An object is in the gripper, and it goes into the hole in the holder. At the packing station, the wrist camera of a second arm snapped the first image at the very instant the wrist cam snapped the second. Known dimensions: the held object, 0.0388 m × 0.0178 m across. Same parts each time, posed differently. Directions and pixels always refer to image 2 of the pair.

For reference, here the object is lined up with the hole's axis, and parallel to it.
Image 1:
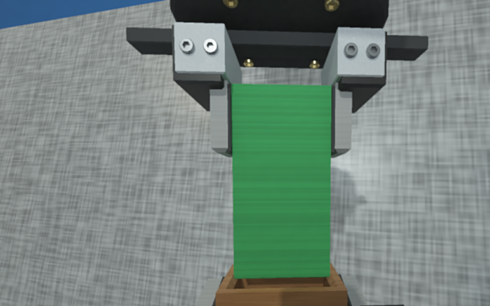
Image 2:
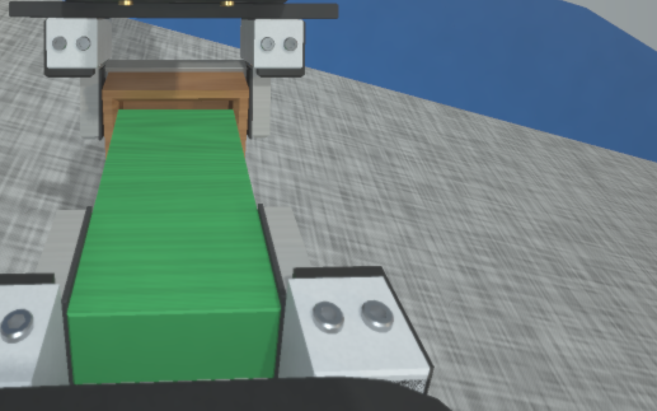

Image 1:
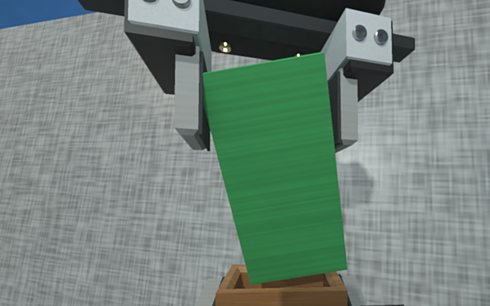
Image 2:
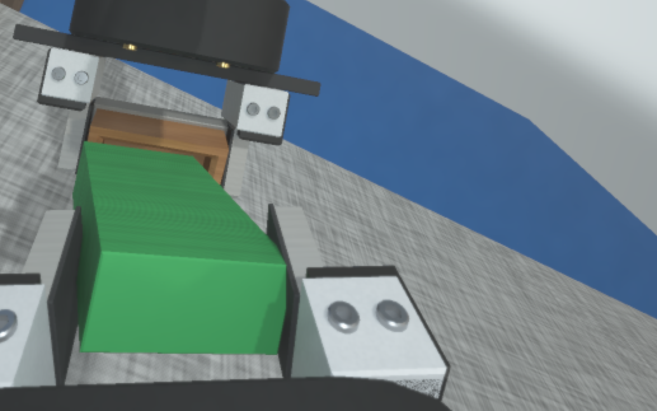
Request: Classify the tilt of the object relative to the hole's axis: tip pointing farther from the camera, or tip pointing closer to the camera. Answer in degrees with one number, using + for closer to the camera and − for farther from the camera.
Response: -13

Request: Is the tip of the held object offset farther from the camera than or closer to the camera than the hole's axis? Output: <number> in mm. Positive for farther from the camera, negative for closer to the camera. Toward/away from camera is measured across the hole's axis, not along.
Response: -3.3

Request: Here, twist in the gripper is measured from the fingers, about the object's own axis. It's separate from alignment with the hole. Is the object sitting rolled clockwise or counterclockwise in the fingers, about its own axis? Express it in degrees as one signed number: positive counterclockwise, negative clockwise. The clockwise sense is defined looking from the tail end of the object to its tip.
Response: -12

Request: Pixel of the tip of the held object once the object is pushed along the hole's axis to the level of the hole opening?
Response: [135, 165]

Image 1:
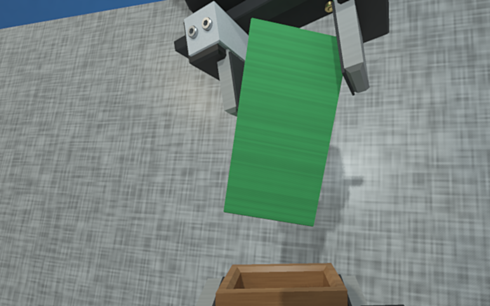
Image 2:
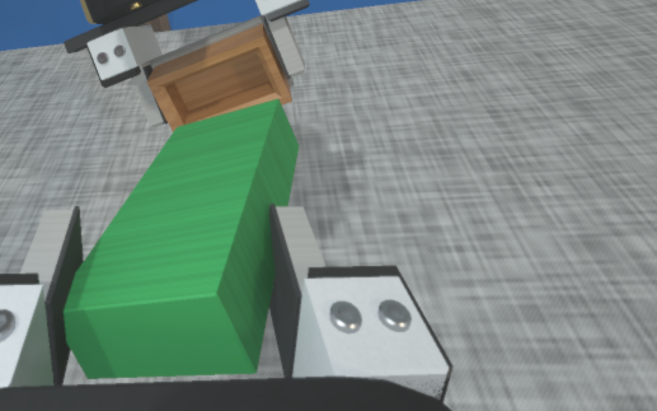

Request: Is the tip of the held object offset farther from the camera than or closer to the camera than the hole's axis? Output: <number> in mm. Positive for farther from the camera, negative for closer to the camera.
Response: 2.7

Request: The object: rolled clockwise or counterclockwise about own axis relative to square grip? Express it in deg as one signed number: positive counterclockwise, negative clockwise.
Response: 26

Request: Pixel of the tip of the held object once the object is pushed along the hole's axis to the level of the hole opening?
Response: [238, 100]

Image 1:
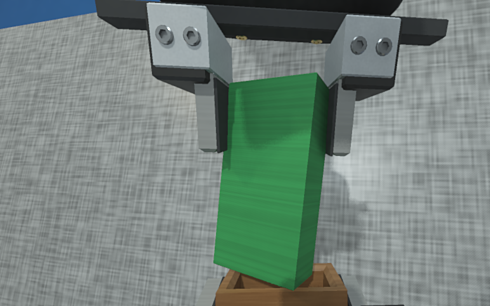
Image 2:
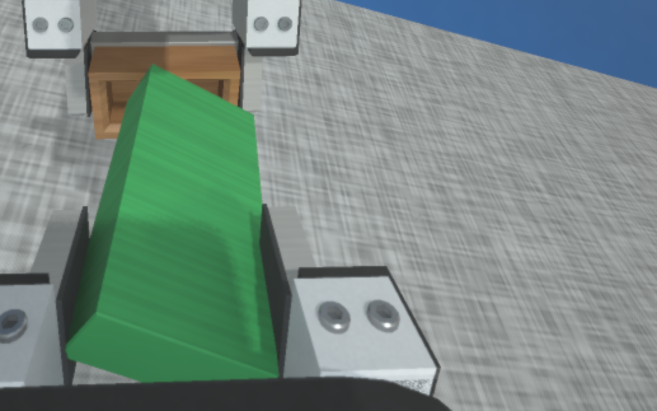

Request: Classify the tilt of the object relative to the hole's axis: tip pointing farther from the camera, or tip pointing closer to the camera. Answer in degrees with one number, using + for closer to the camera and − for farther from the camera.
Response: 0

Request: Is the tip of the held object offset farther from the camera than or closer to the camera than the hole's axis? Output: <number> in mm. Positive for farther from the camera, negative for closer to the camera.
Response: -2.7

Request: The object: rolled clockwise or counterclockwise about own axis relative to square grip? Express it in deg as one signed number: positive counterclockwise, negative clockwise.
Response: -29

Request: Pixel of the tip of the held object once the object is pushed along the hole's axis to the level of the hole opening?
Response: [190, 99]

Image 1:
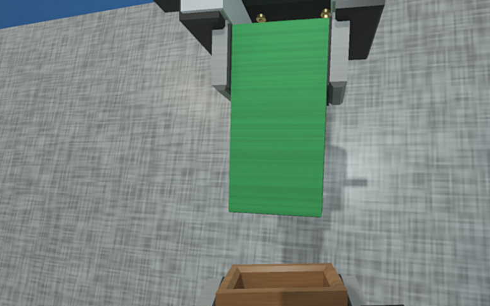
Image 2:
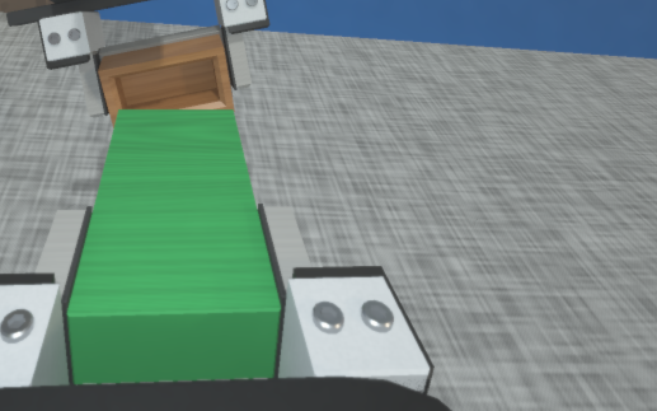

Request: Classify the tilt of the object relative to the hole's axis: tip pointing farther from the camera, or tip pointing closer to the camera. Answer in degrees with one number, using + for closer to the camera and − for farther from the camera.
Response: 0

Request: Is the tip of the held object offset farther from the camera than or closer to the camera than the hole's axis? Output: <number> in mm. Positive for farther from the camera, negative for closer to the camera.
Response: 1.8

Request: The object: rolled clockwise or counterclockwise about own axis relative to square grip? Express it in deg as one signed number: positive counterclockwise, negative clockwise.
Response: 0

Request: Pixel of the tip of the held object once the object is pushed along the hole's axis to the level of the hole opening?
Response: [173, 95]

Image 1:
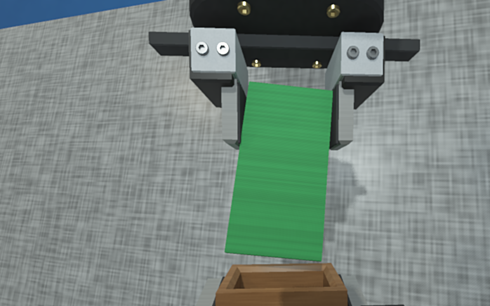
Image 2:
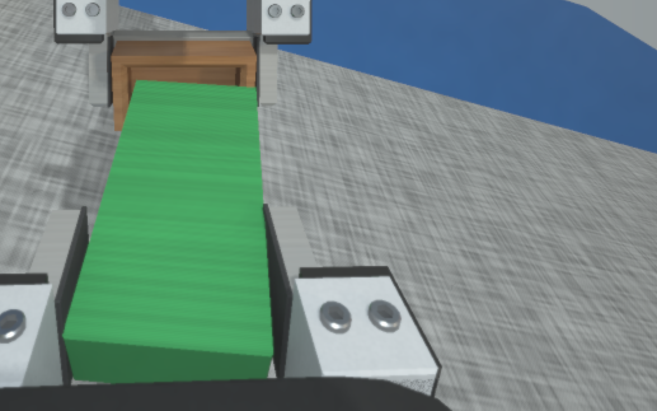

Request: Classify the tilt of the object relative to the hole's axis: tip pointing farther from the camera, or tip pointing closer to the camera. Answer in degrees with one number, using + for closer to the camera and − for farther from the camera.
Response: 13

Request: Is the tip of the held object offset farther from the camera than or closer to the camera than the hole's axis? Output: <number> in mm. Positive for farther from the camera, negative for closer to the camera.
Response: -1.1

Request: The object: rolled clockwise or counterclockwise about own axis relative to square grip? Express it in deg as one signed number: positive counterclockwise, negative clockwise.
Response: 0

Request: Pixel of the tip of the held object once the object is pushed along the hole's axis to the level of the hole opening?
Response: [194, 91]
